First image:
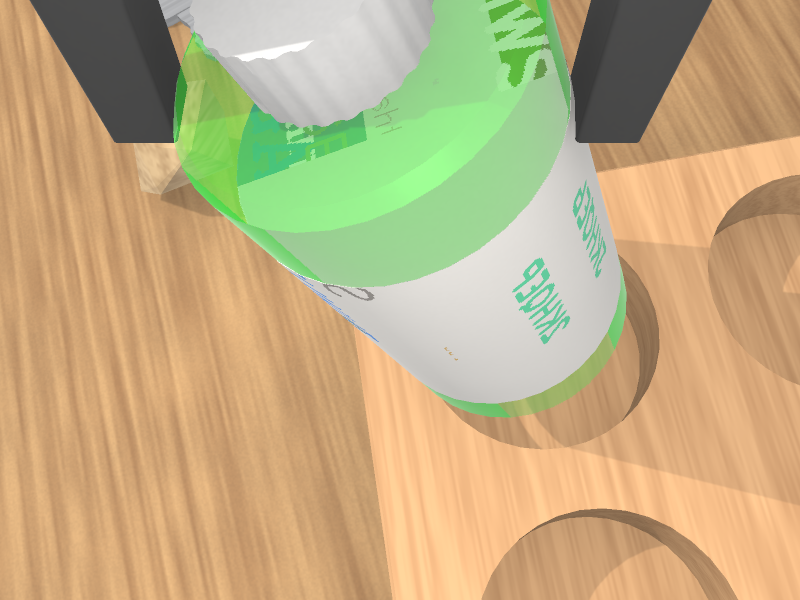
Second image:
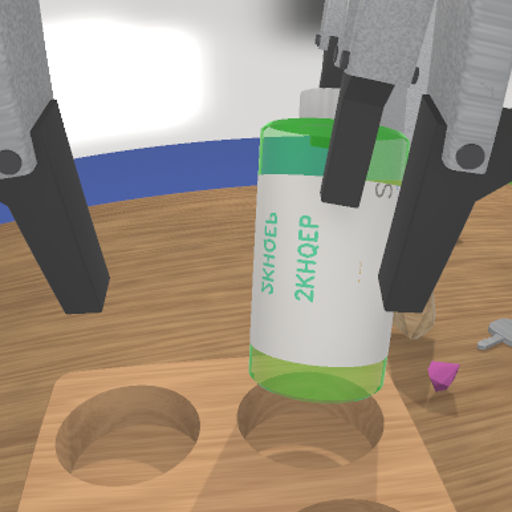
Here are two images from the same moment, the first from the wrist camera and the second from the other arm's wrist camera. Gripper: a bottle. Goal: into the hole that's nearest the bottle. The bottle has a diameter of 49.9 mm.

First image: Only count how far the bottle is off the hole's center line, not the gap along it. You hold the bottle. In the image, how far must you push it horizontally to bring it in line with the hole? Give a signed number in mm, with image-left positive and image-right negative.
-7.1 mm
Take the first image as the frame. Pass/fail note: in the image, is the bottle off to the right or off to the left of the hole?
Off to the left
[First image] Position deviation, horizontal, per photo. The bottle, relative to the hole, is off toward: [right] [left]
Left
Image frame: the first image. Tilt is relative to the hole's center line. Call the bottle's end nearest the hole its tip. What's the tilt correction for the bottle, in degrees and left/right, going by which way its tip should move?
16° left
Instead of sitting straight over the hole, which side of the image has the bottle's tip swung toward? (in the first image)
Right
